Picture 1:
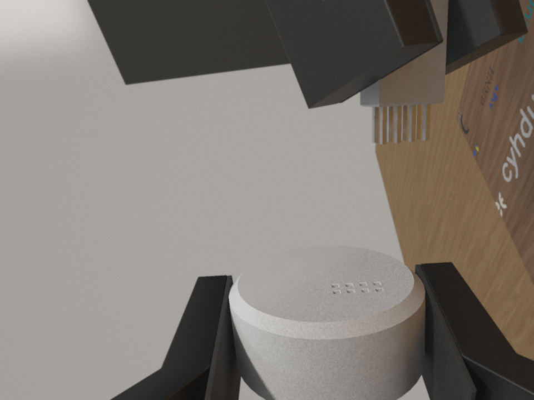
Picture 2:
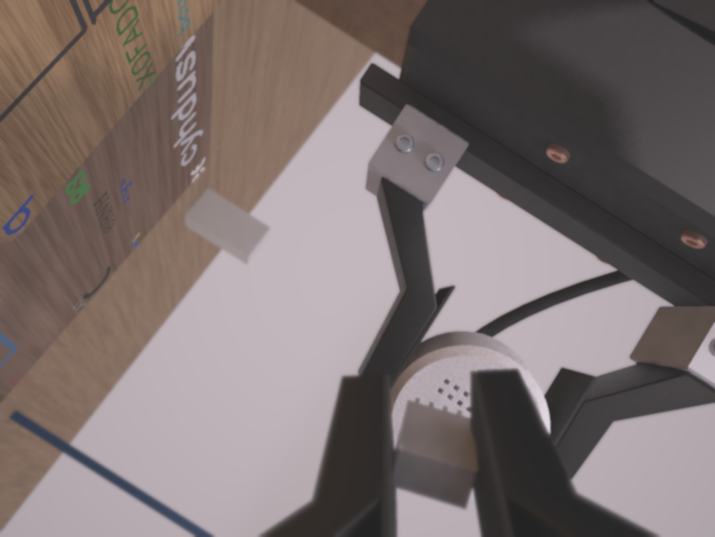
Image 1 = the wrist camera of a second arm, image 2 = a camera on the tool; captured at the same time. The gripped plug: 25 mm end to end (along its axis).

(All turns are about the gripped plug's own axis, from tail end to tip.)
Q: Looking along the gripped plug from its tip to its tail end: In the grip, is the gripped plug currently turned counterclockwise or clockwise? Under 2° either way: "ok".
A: counterclockwise

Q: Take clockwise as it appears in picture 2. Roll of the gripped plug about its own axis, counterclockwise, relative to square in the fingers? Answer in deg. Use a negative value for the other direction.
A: -18
